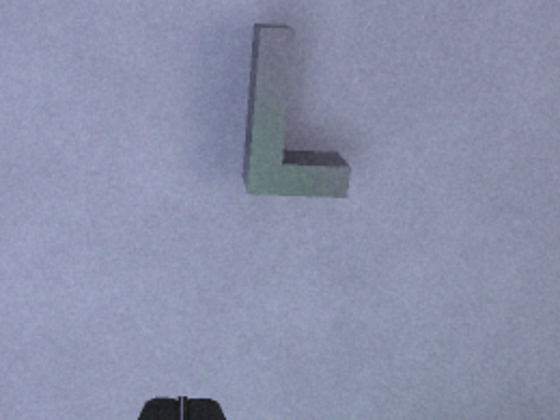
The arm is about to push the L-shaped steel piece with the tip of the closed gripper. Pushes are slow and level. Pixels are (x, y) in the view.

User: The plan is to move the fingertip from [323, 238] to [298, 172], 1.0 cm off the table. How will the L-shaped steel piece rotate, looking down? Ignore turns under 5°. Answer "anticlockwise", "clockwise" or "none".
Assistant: none
